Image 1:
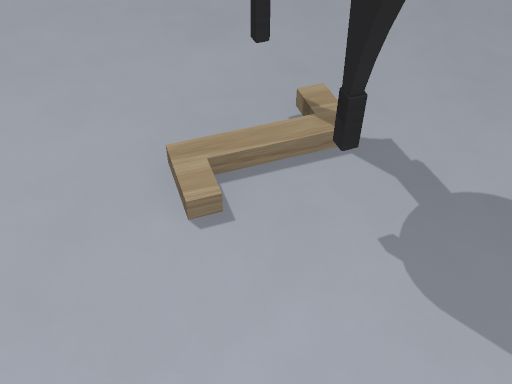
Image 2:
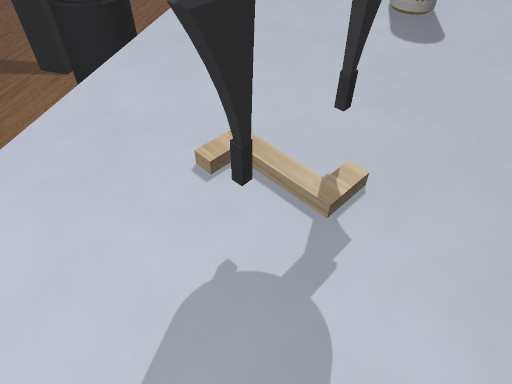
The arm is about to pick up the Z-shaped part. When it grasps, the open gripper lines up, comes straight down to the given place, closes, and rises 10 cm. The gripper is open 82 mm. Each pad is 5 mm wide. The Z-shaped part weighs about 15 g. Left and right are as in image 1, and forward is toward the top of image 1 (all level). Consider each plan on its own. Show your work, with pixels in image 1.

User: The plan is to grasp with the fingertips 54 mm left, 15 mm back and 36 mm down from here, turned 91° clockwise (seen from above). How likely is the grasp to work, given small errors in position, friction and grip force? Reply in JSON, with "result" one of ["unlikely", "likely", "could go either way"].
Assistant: Open fingertips: (95, 185) and (261, 146)
Their height above the table: 2 mm
Way in: a finger hits the Z-shaped part at (266, 137).
Answer: {"result": "unlikely"}

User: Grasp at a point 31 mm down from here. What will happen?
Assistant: Open fingertips: (262, 94) and (332, 192)
Their height above the table: 7 mm
Way in: clear.
The fingers overlap it by 4 mm from their tips.
Width at the pads: 15 mm
Once gripped, the pads press on it head-on.
Weight: about 15 g
Center of mass: (263, 143), 15 mm horizontally from the middle of where it's gripped
The pads can hold that.
Answer: It's held firmly, and lifts cleanly.
